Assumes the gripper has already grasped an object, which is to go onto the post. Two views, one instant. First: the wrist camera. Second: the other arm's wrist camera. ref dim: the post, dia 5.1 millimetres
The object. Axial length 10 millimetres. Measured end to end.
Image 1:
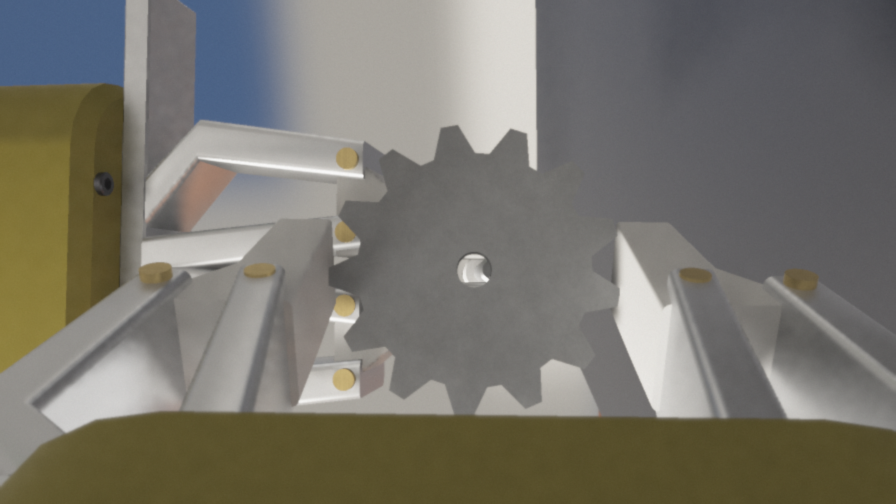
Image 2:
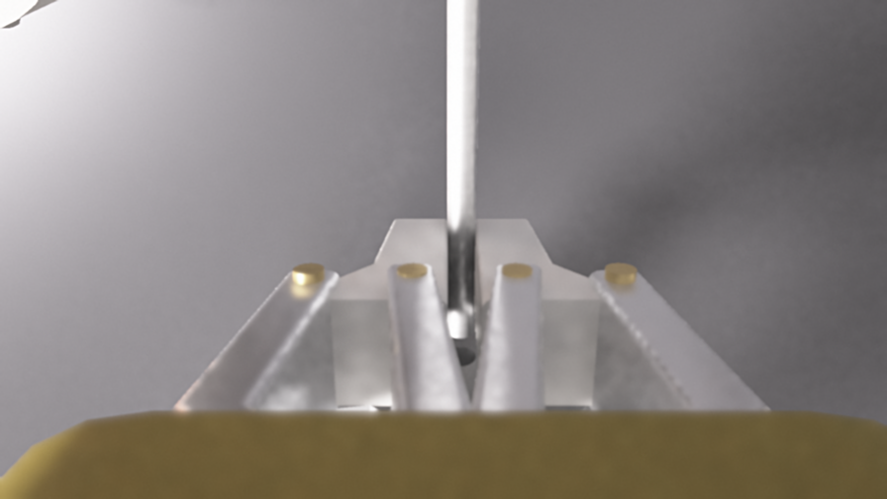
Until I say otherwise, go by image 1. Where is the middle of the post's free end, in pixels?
[492, 269]

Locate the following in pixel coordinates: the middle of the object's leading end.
[474, 270]

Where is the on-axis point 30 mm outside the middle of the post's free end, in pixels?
[500, 267]

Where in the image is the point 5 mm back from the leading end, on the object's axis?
[474, 270]

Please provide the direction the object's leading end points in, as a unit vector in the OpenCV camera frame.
[0.03, 0.05, 1.00]

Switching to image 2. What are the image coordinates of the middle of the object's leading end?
[459, 356]

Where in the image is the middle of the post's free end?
[460, 332]

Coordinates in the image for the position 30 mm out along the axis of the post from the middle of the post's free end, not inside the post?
[459, 448]

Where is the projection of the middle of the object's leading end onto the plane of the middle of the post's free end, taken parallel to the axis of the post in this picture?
[459, 343]

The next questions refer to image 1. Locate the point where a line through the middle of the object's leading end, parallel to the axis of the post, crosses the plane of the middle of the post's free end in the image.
[473, 271]

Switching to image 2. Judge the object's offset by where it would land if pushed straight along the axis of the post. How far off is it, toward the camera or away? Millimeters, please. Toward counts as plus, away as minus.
+3.6 mm

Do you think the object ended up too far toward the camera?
Yes

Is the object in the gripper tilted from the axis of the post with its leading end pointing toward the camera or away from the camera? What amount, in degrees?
Away, 1°

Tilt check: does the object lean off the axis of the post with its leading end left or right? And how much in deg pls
Left, 1°

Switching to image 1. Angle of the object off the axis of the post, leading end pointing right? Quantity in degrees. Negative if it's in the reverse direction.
1
